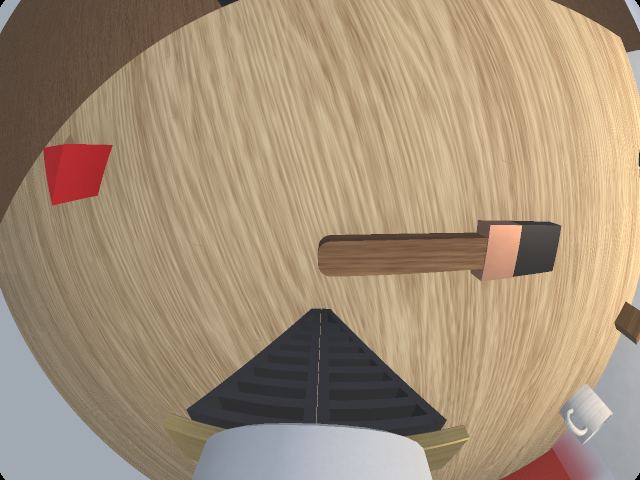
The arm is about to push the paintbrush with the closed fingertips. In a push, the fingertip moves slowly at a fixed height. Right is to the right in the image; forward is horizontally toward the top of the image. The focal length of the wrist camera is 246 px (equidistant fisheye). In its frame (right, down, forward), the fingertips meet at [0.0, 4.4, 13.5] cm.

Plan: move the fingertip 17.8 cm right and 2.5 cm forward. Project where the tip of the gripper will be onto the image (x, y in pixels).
[556, 267]

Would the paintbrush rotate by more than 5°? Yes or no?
No
